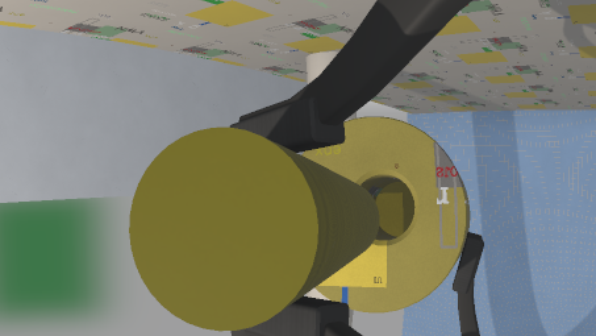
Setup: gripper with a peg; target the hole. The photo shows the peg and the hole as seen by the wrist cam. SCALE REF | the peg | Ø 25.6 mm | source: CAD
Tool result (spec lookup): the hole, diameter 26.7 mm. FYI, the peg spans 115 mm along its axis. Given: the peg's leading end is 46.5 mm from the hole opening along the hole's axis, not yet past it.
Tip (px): (341, 219)
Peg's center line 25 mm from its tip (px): (329, 220)
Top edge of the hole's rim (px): (382, 173)

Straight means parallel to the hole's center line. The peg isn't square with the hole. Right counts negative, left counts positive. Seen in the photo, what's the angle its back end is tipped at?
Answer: -7°

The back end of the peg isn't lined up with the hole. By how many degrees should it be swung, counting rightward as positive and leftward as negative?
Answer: -7°

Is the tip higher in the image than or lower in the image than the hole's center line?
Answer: Lower

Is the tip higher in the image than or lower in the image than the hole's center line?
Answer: Lower
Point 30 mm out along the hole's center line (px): (367, 205)
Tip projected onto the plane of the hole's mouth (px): (370, 219)
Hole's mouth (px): (382, 207)

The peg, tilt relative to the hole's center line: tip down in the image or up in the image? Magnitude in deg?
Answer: 0°
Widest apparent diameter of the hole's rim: 67 px
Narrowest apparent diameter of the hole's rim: 62 px
